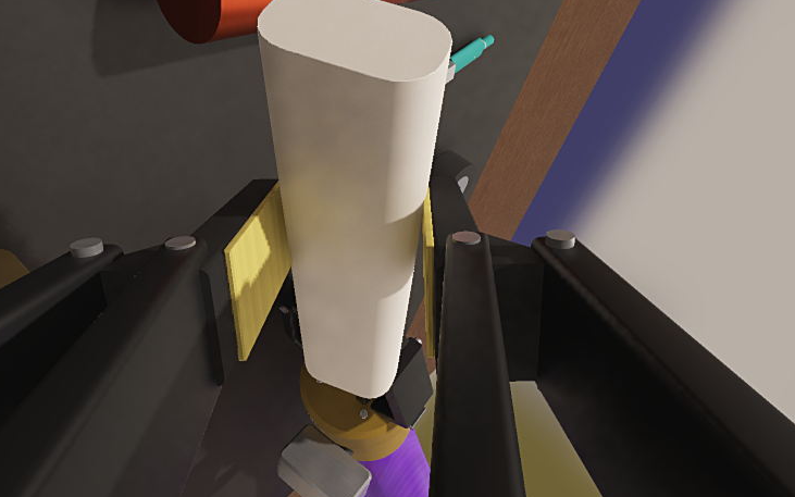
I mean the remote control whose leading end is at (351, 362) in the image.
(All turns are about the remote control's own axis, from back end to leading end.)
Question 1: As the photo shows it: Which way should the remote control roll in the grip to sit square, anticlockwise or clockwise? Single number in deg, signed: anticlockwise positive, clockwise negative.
20
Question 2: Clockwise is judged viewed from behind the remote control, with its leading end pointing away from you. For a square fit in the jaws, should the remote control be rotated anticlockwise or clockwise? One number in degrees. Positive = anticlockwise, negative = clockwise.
20
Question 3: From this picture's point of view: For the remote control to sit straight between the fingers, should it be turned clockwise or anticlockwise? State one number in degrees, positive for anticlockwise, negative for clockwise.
20
